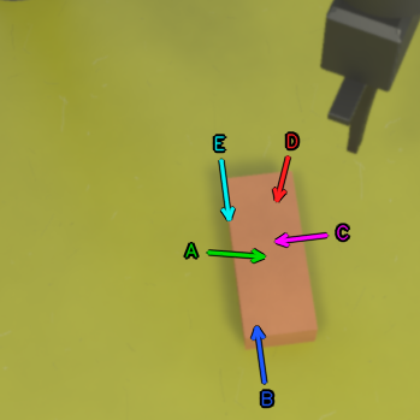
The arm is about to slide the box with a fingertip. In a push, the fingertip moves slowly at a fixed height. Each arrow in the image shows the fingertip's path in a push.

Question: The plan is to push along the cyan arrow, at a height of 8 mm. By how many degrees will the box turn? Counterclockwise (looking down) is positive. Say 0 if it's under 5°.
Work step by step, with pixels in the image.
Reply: The push goes from (221, 160) to (229, 218).
In the image, it goes mostly down.
The center of mass is at (268, 259).
The push's line passes left of the center of mass.
Pushing down, left of the center of mass, turns it counterclockwise.
Answer: 9
